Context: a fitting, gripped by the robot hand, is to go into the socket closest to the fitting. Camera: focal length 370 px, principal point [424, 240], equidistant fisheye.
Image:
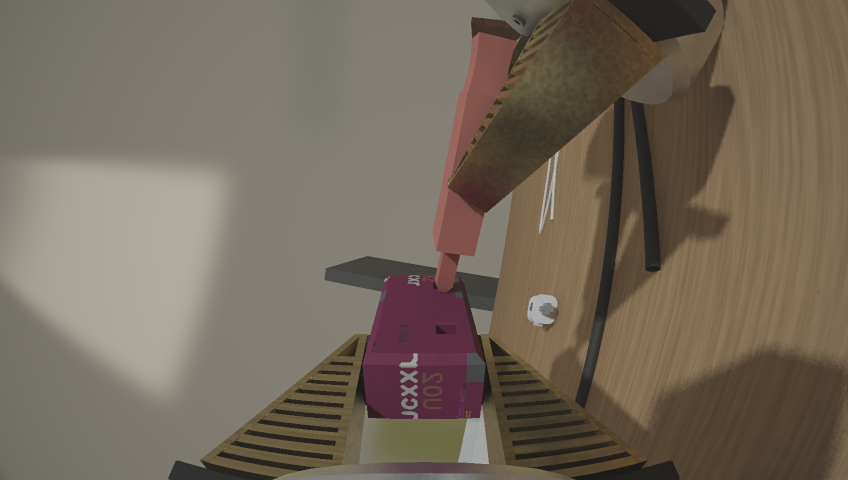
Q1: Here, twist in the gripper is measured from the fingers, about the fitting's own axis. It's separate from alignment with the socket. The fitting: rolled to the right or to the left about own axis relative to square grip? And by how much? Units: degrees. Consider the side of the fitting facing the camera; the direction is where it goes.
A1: Can't tell exactly from this view: somewhere between 8° left and 22° right. I'd look again from closer, or from another side.
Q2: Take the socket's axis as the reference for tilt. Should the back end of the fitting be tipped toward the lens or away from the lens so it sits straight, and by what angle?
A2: Away from the lens, 5°
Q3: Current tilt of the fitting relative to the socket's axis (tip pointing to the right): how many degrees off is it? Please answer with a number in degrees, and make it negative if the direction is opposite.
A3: -10
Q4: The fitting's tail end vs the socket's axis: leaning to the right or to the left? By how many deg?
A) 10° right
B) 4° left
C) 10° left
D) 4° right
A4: A
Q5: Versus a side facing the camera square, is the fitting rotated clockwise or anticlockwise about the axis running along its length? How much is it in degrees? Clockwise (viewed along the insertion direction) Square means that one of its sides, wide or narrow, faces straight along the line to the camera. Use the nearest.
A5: Can't tell exactly from this view: probably between 1° clockwise and 29° anticlockwise. I'd look again from closer, or from another side.
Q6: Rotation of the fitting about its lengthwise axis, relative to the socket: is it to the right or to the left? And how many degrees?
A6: Hard to tell from this view: somewhere between 5° left and 25° right. A closer look or another angle would help.
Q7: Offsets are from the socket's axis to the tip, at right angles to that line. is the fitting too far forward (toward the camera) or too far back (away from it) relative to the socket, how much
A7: too far forward, 5 mm
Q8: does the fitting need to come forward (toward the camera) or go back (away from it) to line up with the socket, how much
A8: back, 5 mm
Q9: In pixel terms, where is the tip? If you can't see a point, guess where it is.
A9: [441, 290]
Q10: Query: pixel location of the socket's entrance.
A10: [441, 285]
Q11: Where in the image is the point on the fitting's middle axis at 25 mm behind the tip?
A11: [458, 215]
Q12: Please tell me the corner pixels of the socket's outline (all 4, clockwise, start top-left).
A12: [433, 282], [449, 282], [450, 288], [433, 288]
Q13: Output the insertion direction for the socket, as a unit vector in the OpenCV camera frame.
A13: [0.00, 0.97, 0.26]
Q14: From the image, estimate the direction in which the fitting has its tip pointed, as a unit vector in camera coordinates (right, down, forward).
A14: [-0.17, 0.92, 0.35]
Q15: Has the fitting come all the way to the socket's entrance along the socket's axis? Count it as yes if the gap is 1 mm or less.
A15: yes
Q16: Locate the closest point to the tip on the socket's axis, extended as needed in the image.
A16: [441, 284]
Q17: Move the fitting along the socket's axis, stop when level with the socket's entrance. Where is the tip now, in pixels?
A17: [441, 291]
